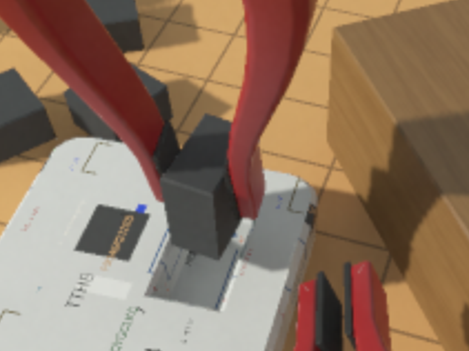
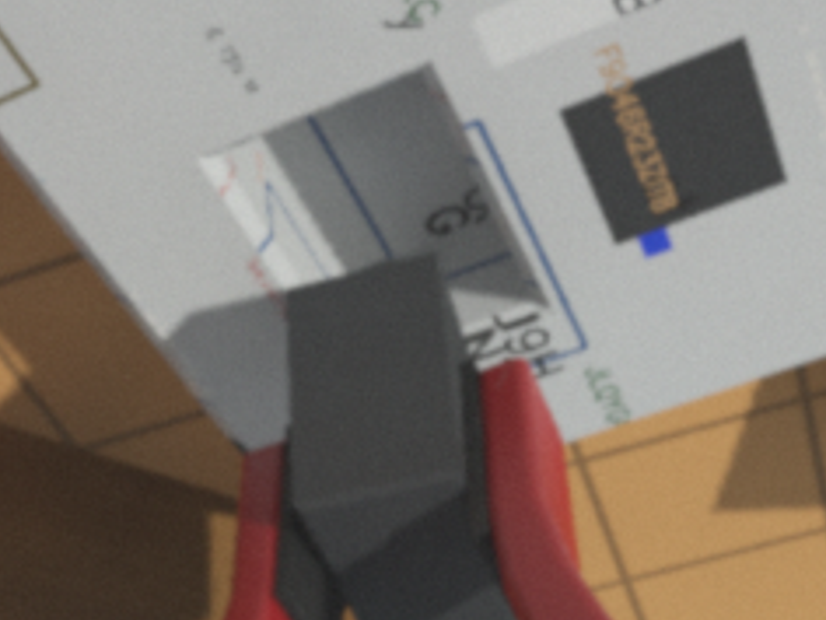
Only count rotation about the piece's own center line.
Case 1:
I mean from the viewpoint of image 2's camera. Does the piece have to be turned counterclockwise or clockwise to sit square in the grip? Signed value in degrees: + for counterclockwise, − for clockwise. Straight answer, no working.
8

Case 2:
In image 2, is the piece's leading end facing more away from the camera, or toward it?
away

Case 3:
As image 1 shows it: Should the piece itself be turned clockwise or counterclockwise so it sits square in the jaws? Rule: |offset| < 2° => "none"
counterclockwise
